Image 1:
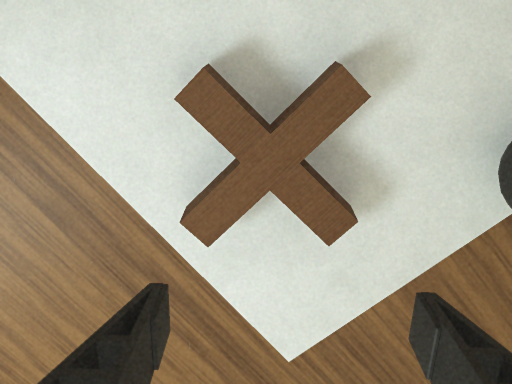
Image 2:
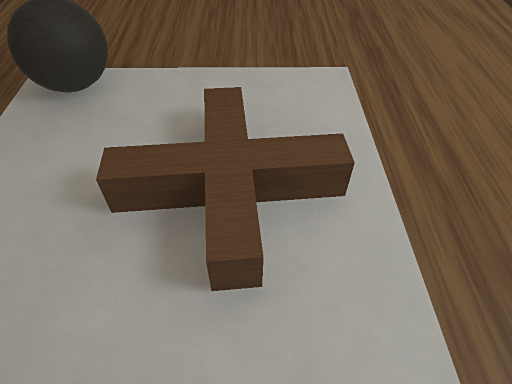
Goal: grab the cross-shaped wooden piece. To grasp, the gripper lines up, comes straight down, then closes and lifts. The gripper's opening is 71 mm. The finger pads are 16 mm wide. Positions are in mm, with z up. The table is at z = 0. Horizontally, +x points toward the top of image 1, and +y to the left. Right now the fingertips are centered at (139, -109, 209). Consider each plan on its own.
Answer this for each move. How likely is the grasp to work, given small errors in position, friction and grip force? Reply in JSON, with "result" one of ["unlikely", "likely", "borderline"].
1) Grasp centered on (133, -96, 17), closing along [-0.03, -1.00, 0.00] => {"result": "borderline"}
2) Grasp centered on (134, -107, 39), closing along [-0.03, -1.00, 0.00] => {"result": "unlikely"}
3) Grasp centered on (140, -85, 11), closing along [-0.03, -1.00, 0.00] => {"result": "unlikely"}
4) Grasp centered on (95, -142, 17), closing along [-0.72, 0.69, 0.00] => {"result": "likely"}
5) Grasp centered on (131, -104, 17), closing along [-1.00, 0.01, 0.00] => {"result": "likely"}
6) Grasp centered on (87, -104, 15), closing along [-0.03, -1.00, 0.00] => {"result": "unlikely"}
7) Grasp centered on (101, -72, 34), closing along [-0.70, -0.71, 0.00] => {"result": "unlikely"}
